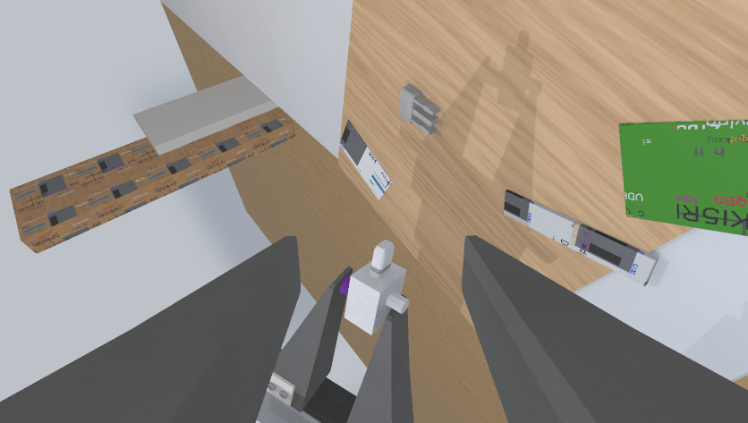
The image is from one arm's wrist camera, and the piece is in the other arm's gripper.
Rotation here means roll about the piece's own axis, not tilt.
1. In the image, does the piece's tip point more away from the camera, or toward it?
Toward
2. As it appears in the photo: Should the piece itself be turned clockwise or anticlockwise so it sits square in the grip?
Anticlockwise
